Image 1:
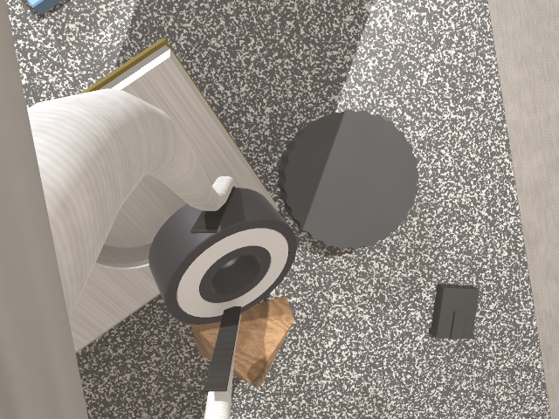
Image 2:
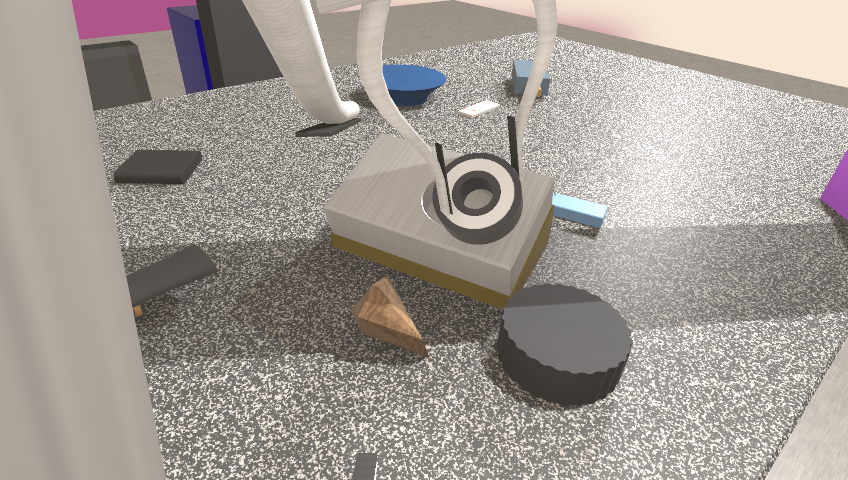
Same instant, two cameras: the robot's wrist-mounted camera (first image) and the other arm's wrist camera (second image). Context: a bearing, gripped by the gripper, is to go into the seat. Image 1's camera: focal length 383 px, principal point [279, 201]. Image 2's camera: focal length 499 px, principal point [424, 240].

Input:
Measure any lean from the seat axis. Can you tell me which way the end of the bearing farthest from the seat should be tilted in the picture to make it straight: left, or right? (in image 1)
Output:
Left
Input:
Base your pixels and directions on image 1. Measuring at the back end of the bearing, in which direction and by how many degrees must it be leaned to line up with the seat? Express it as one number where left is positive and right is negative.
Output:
+12°
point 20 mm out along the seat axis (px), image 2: [457, 171]
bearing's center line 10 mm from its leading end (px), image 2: [477, 196]
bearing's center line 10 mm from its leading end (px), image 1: [230, 264]
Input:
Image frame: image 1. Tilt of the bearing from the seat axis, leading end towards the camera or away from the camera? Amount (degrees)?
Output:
17° towards
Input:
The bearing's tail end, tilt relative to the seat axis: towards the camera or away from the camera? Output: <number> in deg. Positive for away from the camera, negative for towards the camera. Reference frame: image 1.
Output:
17
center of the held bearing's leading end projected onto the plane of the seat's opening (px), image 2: [481, 229]
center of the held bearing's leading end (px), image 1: [216, 242]
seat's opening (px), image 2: [460, 197]
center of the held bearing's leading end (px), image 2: [479, 204]
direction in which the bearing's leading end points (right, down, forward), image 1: [-0.51, -0.59, 0.62]
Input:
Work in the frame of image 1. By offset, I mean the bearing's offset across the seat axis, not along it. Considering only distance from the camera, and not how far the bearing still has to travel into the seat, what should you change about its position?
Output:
Move it closer to the camera
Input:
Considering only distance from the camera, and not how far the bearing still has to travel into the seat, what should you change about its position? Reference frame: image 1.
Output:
Move it closer to the camera
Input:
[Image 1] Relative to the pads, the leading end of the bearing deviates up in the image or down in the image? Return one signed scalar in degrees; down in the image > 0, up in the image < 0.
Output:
-23
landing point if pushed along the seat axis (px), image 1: [206, 214]
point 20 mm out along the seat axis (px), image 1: [126, 243]
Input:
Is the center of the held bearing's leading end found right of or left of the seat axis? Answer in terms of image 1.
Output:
right
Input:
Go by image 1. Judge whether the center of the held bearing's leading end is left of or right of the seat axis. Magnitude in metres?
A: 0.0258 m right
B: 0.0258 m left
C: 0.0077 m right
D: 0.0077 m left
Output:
A
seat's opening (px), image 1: [127, 213]
